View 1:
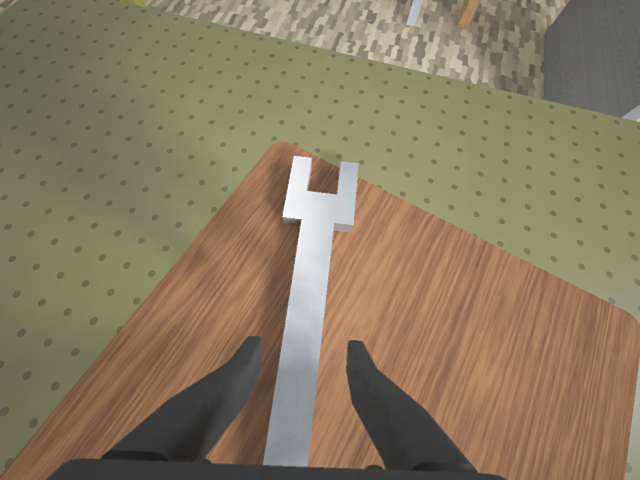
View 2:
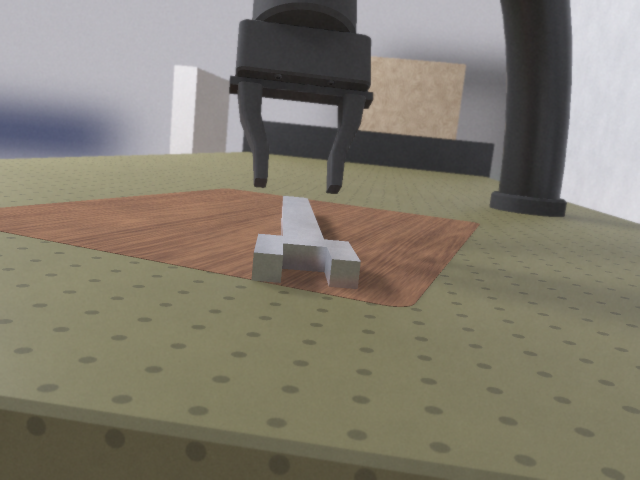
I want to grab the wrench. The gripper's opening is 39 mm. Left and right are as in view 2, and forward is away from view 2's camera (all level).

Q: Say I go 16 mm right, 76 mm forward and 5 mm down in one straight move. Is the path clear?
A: Yes
